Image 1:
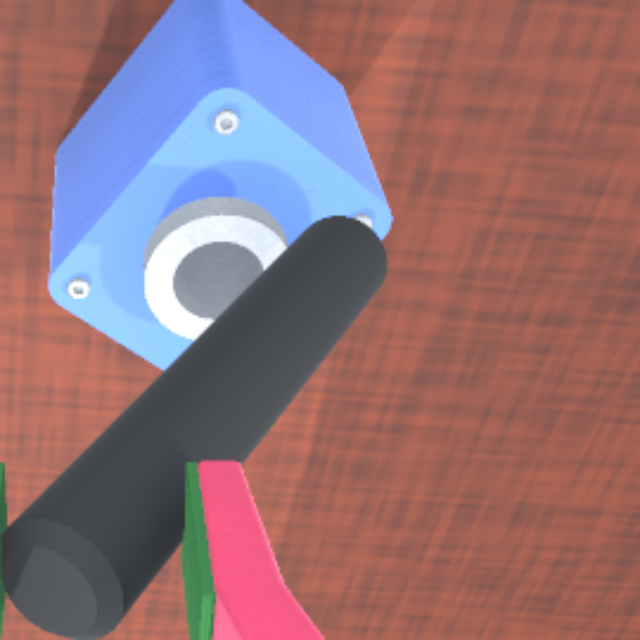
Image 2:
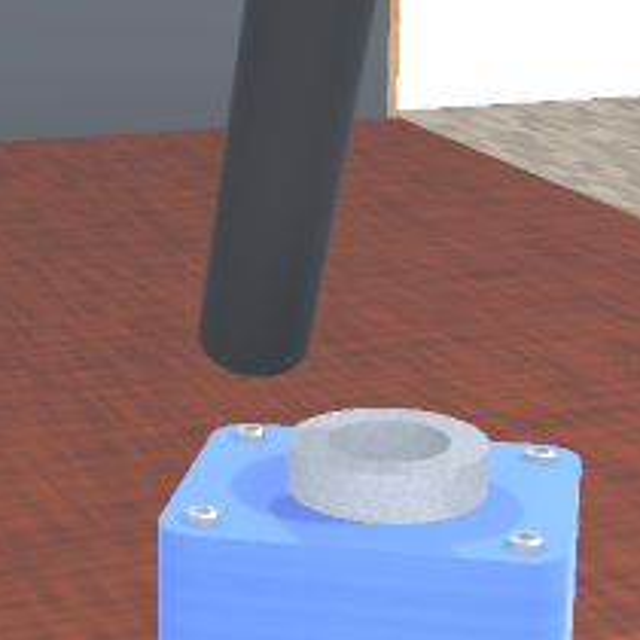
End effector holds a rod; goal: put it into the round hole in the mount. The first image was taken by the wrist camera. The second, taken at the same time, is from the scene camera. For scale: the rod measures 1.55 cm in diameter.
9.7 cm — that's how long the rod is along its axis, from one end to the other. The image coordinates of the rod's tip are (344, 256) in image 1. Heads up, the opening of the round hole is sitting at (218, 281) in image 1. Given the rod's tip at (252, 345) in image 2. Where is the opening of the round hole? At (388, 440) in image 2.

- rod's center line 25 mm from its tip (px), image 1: (291, 317)
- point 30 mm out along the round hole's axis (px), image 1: (234, 385)
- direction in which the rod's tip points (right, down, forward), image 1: [0.48, -0.50, 0.72]
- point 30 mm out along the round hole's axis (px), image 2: (395, 219)
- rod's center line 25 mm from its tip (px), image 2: (274, 210)
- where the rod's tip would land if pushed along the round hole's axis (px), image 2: (251, 408)
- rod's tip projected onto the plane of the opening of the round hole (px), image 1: (336, 228)
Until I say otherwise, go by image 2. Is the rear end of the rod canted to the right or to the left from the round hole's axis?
right
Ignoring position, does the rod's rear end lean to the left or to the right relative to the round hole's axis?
right
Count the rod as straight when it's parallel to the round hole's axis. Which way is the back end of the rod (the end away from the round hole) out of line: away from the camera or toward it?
Toward it
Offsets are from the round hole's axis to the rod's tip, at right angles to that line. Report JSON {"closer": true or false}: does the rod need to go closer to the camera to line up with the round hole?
{"closer": true}
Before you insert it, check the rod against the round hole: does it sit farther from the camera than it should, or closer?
Farther
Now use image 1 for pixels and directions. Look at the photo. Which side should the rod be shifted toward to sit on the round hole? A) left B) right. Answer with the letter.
A
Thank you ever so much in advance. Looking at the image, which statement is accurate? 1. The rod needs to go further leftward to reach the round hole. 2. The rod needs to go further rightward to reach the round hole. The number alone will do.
1
